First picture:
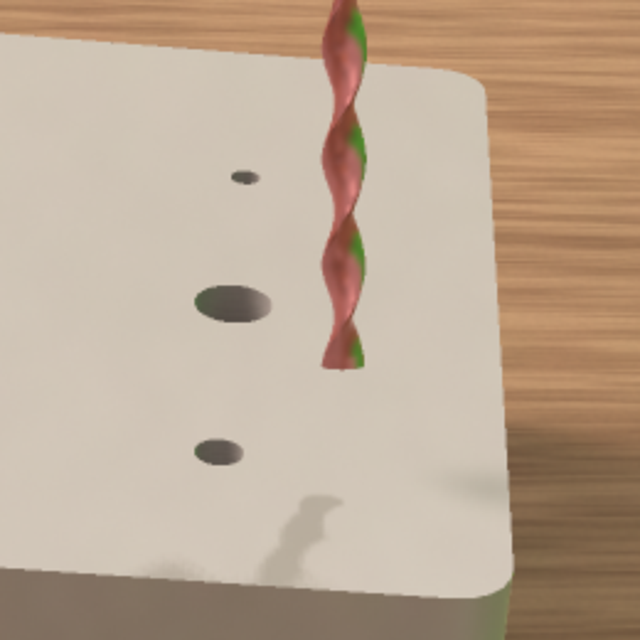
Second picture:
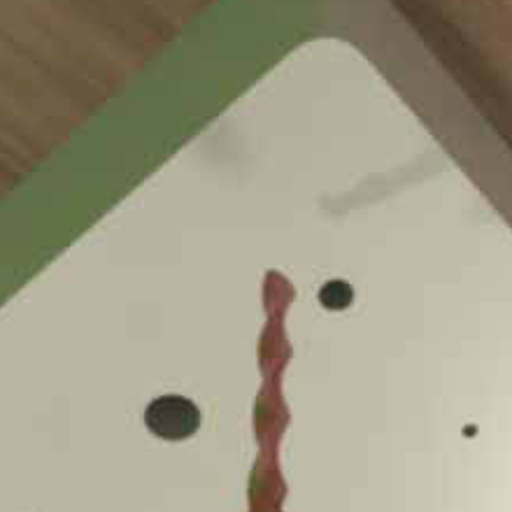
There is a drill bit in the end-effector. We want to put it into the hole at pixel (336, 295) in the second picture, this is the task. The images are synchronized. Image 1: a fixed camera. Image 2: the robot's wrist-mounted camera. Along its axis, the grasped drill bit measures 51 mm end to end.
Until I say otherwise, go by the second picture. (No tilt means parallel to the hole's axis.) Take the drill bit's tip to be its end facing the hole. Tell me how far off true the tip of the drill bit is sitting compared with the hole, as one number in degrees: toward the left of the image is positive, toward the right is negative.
-3.4°

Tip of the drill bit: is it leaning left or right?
Right.

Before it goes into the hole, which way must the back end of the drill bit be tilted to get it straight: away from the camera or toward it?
The back end must be tilted 7.6° toward the camera.

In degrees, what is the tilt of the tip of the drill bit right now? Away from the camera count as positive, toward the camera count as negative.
-7.6°

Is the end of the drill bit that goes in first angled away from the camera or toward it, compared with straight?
toward

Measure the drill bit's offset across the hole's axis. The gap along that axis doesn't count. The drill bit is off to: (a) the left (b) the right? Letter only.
a

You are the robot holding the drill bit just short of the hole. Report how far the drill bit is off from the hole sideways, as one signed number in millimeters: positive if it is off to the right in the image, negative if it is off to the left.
-5.2 mm

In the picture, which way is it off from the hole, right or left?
left

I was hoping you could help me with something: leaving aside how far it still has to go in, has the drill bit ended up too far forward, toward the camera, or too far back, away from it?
forward
